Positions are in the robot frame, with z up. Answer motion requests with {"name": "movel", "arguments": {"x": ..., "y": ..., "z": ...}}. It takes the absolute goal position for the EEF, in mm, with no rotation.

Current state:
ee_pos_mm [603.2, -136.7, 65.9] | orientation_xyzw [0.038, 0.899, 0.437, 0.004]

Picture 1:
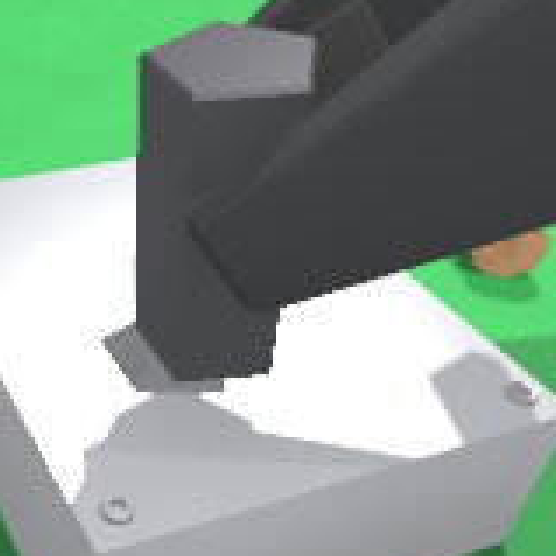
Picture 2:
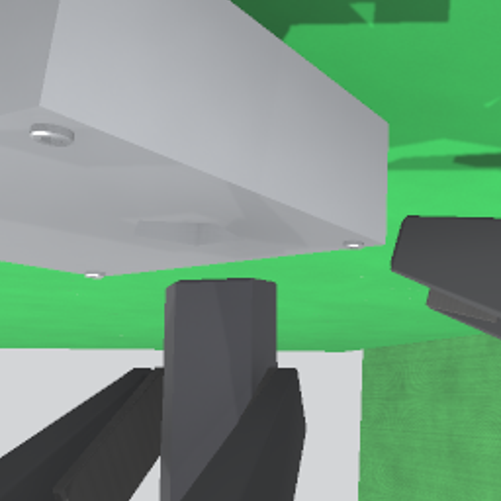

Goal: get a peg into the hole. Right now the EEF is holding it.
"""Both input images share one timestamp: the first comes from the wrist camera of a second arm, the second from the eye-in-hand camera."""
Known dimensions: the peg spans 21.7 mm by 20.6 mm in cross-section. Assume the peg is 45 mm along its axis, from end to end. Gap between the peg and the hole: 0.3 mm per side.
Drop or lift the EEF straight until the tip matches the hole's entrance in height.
{"name": "movel", "arguments": {"x": 603.2, "y": -136.7, "z": 54.5}}

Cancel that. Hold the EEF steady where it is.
{"name": "movel", "arguments": {"x": 603.2, "y": -136.7, "z": 65.9}}
